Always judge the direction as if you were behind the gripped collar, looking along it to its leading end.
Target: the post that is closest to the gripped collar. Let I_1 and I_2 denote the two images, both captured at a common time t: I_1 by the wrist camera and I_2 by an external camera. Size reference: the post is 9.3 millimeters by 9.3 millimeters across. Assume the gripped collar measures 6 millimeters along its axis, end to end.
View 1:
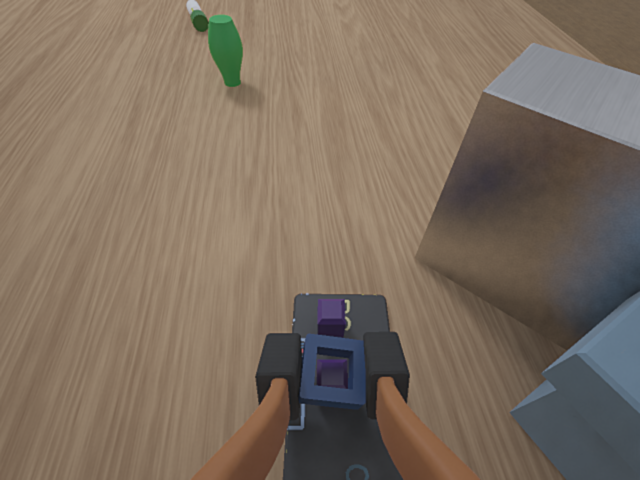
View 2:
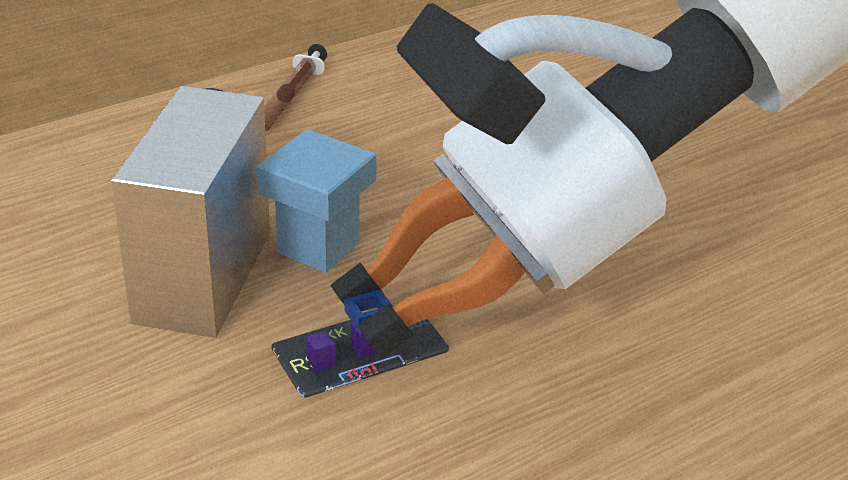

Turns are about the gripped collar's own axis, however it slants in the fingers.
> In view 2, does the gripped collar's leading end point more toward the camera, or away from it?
away

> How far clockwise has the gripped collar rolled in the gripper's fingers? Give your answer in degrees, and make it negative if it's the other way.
4
